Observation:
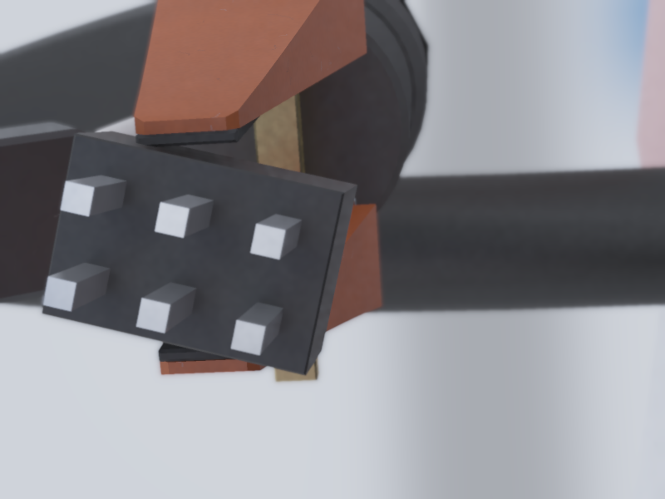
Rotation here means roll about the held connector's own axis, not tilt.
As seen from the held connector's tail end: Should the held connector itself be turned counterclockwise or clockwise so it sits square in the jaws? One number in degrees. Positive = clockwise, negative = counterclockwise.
15
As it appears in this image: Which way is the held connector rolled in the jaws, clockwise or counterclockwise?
Clockwise
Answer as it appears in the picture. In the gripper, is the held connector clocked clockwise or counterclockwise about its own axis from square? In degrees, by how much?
Clockwise, 15°
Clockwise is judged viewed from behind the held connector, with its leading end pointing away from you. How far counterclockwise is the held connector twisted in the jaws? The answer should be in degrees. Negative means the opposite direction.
15
